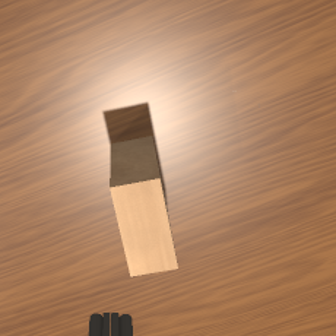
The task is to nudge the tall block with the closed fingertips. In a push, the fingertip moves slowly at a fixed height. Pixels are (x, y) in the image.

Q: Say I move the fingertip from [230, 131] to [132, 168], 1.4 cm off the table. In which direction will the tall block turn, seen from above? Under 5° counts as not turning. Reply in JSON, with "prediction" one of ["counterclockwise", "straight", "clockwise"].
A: {"prediction": "counterclockwise"}
